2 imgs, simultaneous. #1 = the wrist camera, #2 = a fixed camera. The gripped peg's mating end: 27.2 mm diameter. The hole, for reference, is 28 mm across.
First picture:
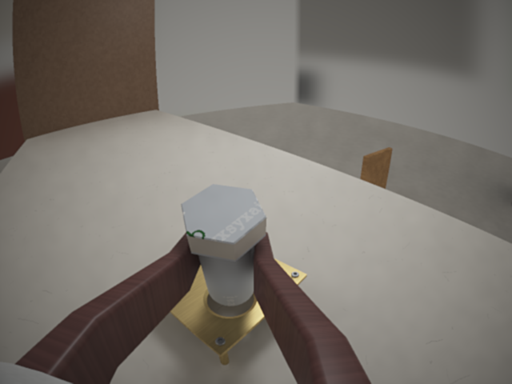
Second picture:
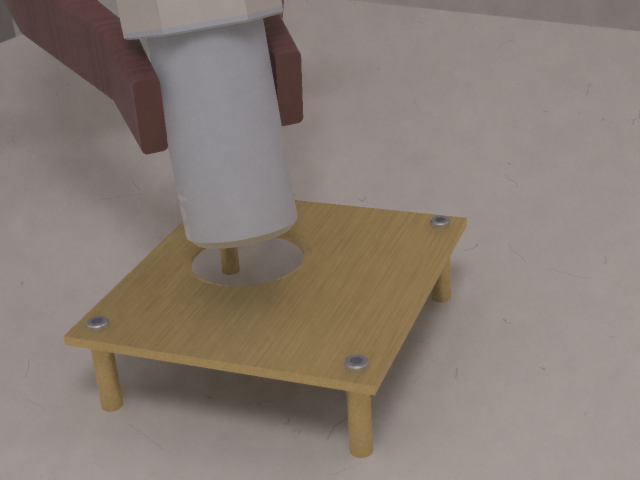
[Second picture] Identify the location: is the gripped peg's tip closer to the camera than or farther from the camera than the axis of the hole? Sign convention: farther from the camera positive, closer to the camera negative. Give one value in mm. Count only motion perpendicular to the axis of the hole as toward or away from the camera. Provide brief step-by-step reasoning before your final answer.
The second picture: leading end at (243, 234), hole at (247, 253)
The first picture: leading end at (231, 286), hole at (230, 297)
Let g be the gap along the axis, d the offset away from the second picture's camera, and s the offset to the right in the second picture
s ≈ -0.4 mm
In the second picture it looks 4.7 mm out along the axis: 0.89 g + 0.46 d = 4.7
In the first picture it looks 6.1 mm out along the axis: 0.67 g - 0.68 d + 0.29 s = 6.1
Solving: g = 6.6 mm, d = -2.6 mm
=> -2.6
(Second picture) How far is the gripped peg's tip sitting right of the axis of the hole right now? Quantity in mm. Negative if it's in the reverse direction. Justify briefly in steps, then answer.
Leading end at (243, 234), hole at (247, 253)
Gap along the axis ≈ 6.7 mm
Pushed straight in, it lands at (246, 258)
Its miss has a component of 1.5 px left
Scale that way ≈ 4.1 px/mm
Offset = 1.5 / 4.1 = 0.4 mm
=> -0.4
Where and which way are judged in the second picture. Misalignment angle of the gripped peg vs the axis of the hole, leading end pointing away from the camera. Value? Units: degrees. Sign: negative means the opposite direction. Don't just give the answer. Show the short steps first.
If it were straight, the gripped peg would be seen about 63° from end-on
It's seen about 77° from end-on
Its rear end leans 77 - 63 = 14° farther from the camera, so its leading end points closer to the camera
=> -14
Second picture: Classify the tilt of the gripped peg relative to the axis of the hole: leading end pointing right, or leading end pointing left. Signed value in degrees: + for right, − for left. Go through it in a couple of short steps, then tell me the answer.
Leading end at (243, 234)
50 mm back along its center line: (204, 26)
If it were straight, that would be at (222, 32)
The difference has a component of 17.4 px left
At about 4.46 px/mm, that's 17.4 / 4.46 = 3.9 mm
Its rear end leans asin(3.9 / 50) = 4° that way, so its leading end points right
=> 4
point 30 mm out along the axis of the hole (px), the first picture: (225, 258)
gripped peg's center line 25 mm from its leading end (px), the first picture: (228, 262)
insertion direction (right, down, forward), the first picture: [0.00, 0.91, 0.42]
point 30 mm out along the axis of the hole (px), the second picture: (235, 140)
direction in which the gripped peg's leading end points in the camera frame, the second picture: [0.16, 0.96, 0.24]
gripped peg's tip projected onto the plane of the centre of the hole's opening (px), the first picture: (232, 294)
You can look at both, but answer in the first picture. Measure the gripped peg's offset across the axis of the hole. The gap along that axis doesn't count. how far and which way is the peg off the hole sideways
1.3 mm right
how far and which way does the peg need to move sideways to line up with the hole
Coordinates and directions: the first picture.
1.3 mm left
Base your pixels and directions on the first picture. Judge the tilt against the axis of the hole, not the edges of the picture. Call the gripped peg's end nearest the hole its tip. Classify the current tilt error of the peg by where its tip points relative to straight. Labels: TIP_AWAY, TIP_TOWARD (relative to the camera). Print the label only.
TIP_AWAY
